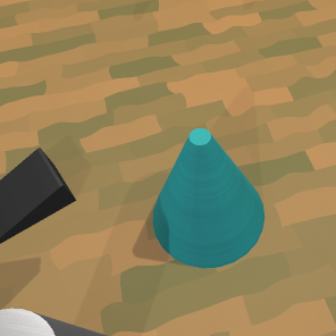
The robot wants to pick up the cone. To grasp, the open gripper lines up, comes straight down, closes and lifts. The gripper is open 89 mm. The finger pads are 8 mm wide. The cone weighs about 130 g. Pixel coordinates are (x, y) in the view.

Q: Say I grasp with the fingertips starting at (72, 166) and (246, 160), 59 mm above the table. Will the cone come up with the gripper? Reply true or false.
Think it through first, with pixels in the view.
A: Way in: clear.
The fingers overlap it by 21 mm from their tips.
Width at the pads: 27 mm
Once gripped, the pads press on it about 20° from head-on.
Weight: about 130 g
Center of mass: (206, 197), 1 mm horizontally from the middle of where it's gripped
The pads can hold that.
Answer: true
